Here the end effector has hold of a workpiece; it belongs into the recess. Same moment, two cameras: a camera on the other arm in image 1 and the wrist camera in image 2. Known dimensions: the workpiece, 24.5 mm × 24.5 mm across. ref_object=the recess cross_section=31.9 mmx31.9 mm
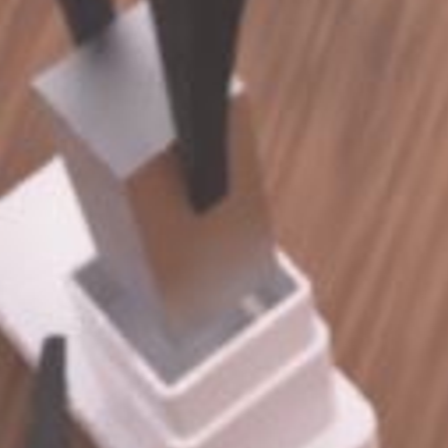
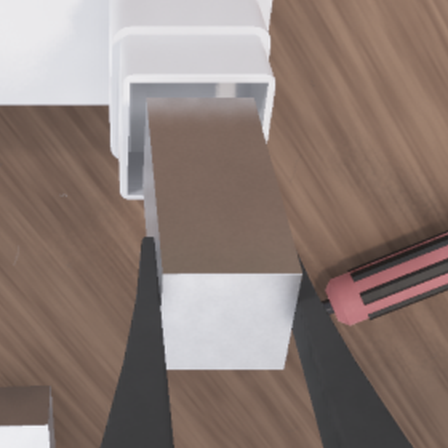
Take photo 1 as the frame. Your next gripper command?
It's lined up and straight, so slide it straight in.

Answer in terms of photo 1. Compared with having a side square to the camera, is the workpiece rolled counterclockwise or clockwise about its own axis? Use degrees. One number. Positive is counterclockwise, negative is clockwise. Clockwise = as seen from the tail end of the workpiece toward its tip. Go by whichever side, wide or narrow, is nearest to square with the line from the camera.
24
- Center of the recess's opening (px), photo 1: [183, 281]
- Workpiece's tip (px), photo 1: [188, 267]
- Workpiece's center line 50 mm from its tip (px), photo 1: [147, 121]
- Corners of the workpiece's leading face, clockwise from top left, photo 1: [99, 262], [200, 187], [280, 271], [176, 350]
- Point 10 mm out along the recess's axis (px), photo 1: [176, 256]
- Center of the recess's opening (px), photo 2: [194, 141]
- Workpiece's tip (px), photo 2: [196, 143]
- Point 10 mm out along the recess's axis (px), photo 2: [198, 164]
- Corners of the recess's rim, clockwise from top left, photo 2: [129, 82], [268, 82], [253, 194], [126, 194]
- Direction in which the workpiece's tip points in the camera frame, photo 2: [-0.01, -0.64, 0.77]
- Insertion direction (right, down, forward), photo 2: [-0.01, -0.64, 0.77]
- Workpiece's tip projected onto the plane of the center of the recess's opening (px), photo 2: [194, 135]
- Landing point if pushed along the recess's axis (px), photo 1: [191, 275]
